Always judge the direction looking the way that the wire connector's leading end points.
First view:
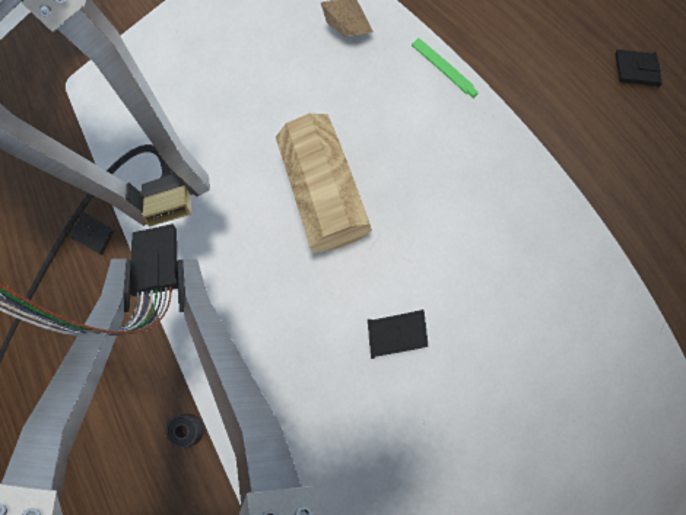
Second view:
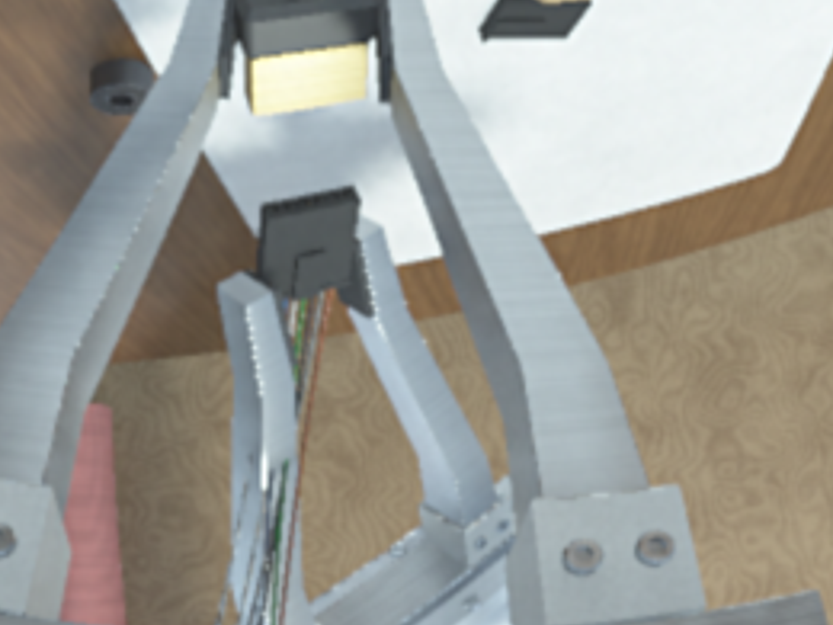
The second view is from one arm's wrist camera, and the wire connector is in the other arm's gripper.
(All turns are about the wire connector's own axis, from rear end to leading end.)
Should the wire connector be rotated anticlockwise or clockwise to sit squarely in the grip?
clockwise
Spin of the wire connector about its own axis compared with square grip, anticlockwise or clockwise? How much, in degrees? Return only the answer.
21° anticlockwise
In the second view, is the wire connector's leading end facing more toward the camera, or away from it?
toward
